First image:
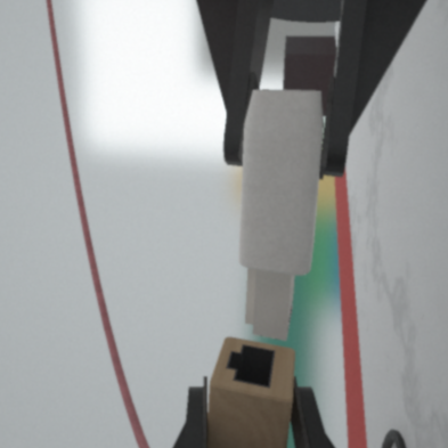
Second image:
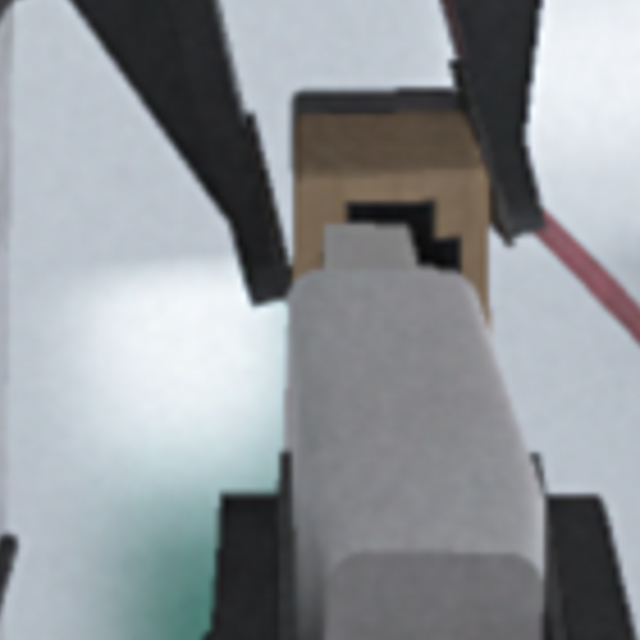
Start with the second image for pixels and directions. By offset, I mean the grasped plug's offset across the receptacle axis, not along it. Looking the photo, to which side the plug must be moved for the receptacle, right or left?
Right

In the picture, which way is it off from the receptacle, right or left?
left

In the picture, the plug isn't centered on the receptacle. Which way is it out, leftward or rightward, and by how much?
Leftward, 2.7 mm

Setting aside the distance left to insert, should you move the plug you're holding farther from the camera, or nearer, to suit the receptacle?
Farther

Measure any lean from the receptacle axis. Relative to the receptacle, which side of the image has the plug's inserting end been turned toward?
Left

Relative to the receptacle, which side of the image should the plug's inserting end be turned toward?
Right

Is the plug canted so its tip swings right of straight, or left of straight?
Left
